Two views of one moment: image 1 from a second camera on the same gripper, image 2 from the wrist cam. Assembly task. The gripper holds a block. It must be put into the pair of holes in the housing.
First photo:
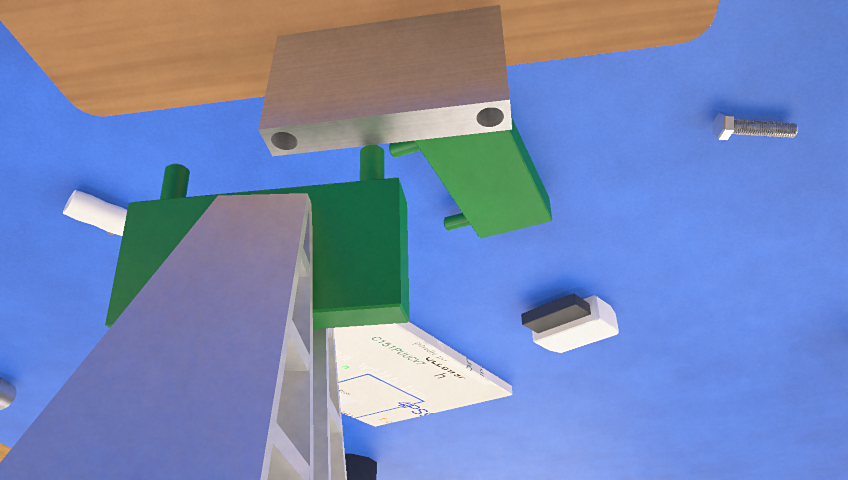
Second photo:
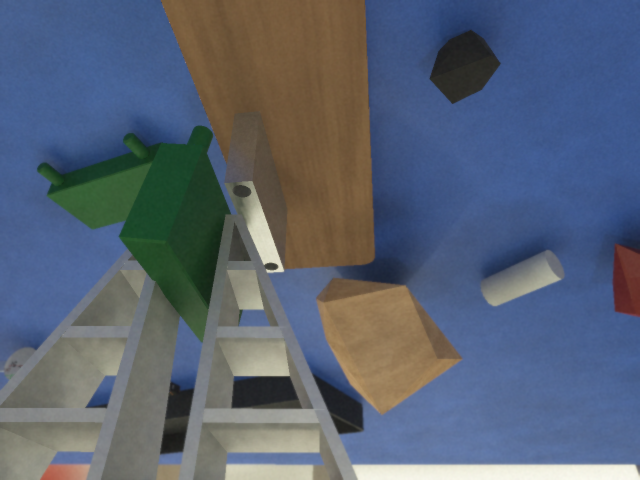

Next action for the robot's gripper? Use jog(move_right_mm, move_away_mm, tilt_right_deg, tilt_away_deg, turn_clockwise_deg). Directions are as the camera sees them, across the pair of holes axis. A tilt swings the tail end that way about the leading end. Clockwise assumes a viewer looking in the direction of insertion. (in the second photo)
jog(10.3, 20.2, 8, -3, -2)
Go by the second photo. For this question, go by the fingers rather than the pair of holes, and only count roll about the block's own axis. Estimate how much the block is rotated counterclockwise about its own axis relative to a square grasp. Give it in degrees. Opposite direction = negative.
5
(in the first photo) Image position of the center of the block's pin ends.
(273, 158)
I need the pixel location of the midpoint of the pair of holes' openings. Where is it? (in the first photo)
(384, 129)
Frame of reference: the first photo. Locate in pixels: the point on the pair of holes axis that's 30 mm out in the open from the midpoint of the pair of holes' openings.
(377, 270)
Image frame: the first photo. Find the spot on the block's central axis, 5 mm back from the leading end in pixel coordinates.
(271, 181)
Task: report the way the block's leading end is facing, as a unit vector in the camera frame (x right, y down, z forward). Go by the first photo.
[-0.03, -0.90, 0.43]
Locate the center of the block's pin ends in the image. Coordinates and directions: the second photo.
(225, 186)
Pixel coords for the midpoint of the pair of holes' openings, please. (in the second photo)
(258, 233)
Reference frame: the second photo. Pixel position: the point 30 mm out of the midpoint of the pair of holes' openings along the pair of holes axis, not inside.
(249, 327)
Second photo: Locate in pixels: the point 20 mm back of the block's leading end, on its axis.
(203, 252)
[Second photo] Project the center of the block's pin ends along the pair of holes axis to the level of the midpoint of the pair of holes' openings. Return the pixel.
(225, 184)
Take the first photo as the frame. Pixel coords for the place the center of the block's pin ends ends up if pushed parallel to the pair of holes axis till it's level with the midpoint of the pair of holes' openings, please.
(274, 155)
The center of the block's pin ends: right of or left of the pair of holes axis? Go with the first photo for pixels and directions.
left
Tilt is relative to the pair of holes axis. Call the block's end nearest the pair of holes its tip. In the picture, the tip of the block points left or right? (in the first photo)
left
